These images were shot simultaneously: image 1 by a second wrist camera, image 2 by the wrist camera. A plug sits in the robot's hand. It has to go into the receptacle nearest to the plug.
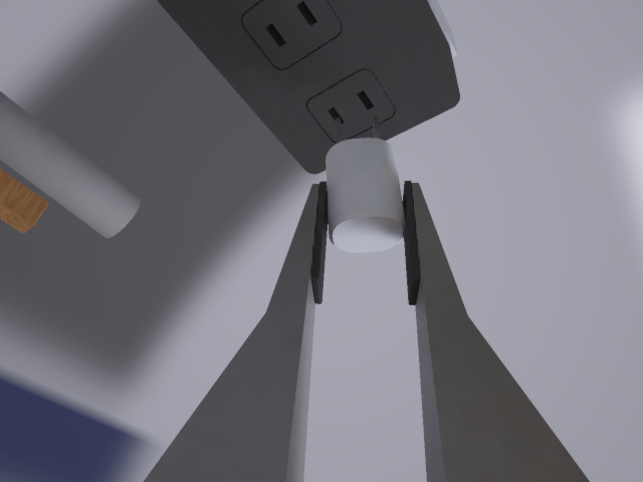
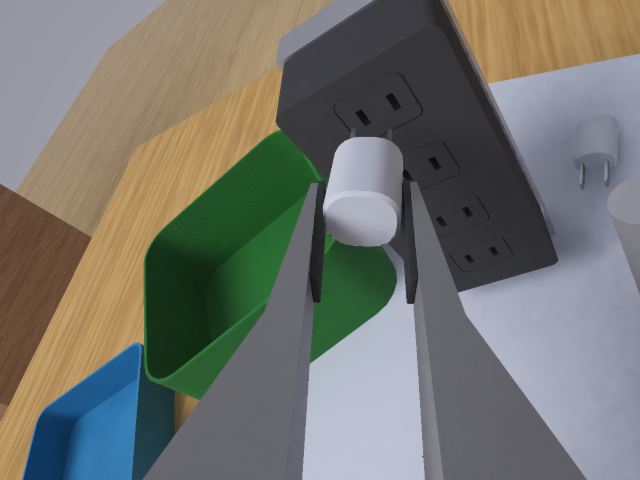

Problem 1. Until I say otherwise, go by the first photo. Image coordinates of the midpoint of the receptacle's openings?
[350, 108]
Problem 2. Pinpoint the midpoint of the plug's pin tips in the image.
[356, 123]
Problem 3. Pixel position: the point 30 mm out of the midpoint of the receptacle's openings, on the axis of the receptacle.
[346, 159]
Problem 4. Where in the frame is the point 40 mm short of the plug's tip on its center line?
[365, 216]
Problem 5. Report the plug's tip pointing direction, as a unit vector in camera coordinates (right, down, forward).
[-0.02, -0.83, 0.55]
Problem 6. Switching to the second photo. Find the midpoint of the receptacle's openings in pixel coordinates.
[378, 110]
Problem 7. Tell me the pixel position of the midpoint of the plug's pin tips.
[371, 136]
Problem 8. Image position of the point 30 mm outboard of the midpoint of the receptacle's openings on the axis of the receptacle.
[382, 166]
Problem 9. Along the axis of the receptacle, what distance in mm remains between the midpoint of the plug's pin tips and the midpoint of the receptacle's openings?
12.3 mm
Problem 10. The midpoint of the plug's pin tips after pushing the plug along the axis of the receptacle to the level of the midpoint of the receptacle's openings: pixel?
[370, 114]
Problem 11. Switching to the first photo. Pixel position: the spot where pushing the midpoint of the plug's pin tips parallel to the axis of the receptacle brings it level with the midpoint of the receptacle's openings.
[357, 103]
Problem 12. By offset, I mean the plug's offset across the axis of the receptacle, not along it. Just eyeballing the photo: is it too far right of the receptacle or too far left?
It's too far right.
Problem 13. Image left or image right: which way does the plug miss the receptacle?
Image right
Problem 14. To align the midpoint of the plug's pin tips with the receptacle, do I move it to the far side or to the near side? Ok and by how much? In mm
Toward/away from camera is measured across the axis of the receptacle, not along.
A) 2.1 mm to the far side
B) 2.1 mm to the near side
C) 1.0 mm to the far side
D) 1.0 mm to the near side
A
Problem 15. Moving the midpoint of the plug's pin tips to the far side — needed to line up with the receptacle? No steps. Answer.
Yes
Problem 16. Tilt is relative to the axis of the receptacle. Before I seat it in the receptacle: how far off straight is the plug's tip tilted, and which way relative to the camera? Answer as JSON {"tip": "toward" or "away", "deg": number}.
{"tip": "toward", "deg": 9}
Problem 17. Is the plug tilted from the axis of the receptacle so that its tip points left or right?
Left
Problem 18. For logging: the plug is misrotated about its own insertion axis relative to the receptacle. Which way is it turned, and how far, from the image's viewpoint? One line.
clockwise 31 degrees
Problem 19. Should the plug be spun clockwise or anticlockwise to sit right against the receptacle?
anticlockwise
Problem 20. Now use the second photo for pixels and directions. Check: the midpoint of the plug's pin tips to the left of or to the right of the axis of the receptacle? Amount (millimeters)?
Left, 2.9 mm
